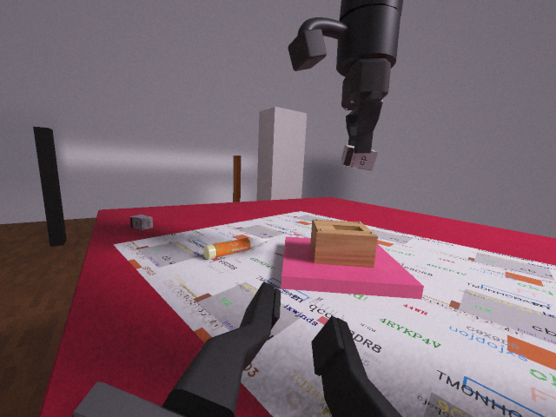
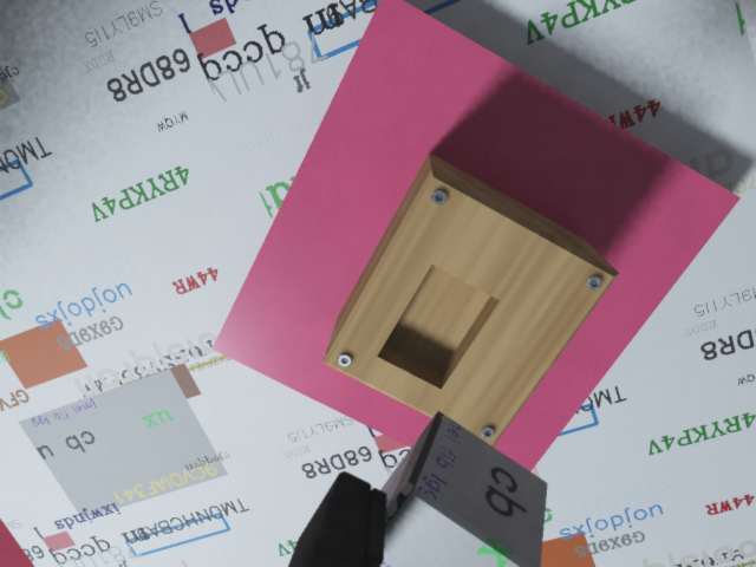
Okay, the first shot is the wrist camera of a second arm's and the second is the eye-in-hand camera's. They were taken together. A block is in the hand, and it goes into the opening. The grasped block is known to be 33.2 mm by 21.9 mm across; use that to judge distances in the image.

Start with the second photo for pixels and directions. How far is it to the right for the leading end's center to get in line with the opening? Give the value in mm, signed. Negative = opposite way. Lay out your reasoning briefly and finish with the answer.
Leading end at x=444, y=503, opening at x=436, y=329
Gap along the axis ≈ 75.6 mm
Pushed straight in, it lands at x=434, y=334
Its miss has a component of 2.8 px to the left
Scale that way ≈ 3.31 px/mm
Offset = 2.8 / 3.31 = 0.8 mm
Final answer: +0.8
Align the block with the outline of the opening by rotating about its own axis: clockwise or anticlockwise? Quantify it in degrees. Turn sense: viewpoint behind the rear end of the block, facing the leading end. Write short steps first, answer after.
Across its leading end, its midline runs from x=397, y=471 to x=491, y=535
Matched to the opening, that would run from x=397, y=471 to x=492, y=535
So it's rolled about 0°
Final answer: 0 deg
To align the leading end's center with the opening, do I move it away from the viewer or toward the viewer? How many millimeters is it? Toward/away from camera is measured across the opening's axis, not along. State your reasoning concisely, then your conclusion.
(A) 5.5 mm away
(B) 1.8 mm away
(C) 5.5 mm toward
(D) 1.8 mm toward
The second photo: leading end at x=444, y=503, opening at x=436, y=329
The first photo: leading end at x=355, y=166, opening at x=347, y=227
Let g be the gap along the axis, d the offset away from the second photo's camera, and s the offset to the right in the second photo
s ≈ -0.9 mm
In the second photo it looks 31.9 mm out along the axis: 0.4 g + 0.91 d + 0.01 s = 31.9
In the first photo it looks 73.5 mm out along the axis: 0.97 g + 0.18 d + 0.16 s = 73.5
Solving: g = 75.6 mm, d = 1.8 mm
Final answer: D
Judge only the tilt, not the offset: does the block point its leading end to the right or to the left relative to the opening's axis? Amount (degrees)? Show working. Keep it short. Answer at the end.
Leading end at x=444, y=503
10 mm back along its center line: x=432, y=542
If it were straight, that would be at x=446, y=543
The difference has a component of 14.7 px to the left
At about 5.95 px/mm, that's 14.7 / 5.95 = 2.5 mm
Its rear end leans asin(2.5 / 10) = 14° that way, so its leading end points to the right
Final answer: Right, 14 deg
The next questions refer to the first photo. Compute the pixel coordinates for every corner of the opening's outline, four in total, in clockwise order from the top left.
x=332, y=224, x=359, y=226, x=364, y=231, x=335, y=229
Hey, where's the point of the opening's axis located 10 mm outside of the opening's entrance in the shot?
x=348, y=220
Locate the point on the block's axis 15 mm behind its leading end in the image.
x=359, y=153
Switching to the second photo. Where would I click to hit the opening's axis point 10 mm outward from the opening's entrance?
x=437, y=343
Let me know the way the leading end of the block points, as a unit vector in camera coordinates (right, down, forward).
[0.31, -0.32, 0.89]
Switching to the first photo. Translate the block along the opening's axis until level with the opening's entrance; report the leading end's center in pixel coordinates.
x=349, y=227
